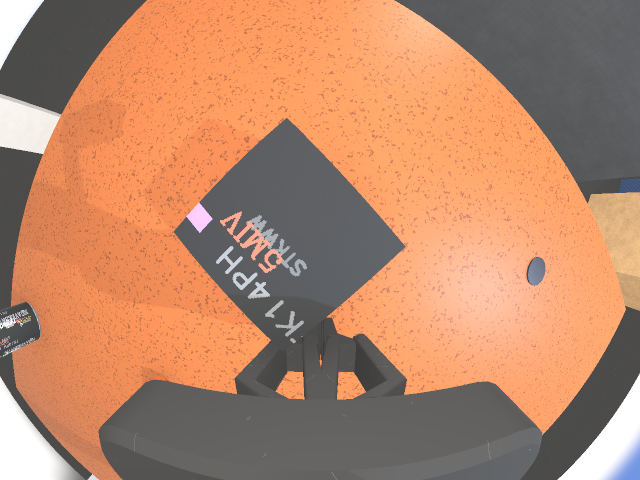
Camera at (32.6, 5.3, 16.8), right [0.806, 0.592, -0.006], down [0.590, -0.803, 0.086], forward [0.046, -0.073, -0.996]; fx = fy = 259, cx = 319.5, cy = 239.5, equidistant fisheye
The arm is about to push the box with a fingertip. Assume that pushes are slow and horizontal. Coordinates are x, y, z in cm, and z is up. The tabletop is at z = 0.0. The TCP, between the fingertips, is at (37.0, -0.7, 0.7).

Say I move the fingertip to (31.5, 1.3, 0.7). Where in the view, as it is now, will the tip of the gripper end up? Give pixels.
(269, 258)

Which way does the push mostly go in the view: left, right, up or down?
up

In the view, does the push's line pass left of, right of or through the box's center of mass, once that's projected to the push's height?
Left of it

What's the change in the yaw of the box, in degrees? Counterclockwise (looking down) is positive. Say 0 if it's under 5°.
-41

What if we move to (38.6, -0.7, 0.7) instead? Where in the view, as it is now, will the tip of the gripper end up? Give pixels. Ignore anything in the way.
(340, 342)
